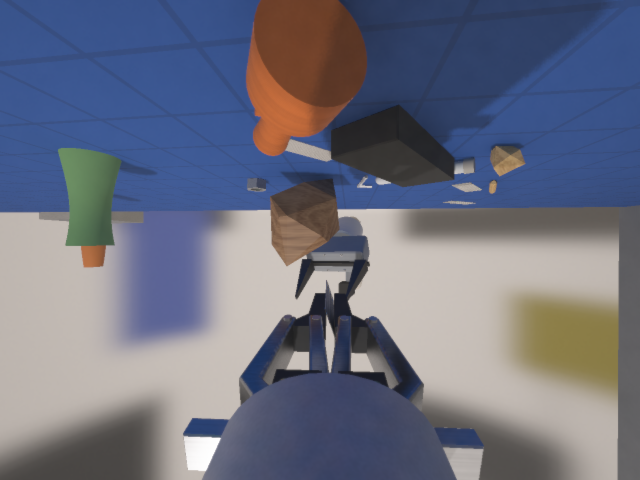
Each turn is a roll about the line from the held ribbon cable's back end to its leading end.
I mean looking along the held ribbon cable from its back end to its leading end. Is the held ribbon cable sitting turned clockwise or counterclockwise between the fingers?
Counterclockwise

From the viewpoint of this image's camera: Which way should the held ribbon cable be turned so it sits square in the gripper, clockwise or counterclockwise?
Clockwise

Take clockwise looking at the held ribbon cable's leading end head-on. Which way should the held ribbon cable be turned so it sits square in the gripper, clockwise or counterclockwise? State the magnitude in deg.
Counterclockwise, 18.2°

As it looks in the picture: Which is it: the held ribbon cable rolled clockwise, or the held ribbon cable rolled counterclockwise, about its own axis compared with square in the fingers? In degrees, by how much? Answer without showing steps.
Counterclockwise, 18.2°
